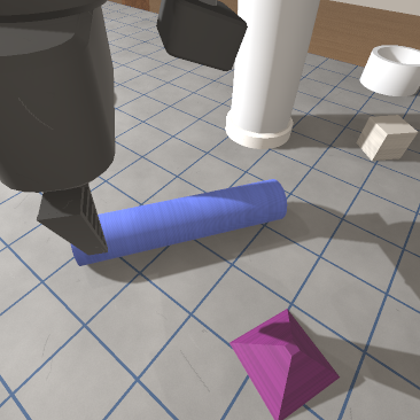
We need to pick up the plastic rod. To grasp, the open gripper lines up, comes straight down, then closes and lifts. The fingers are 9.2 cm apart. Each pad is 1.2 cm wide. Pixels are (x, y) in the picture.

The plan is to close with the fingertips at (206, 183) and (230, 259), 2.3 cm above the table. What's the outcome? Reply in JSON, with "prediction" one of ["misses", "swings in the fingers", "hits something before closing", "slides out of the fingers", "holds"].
{"prediction": "holds"}
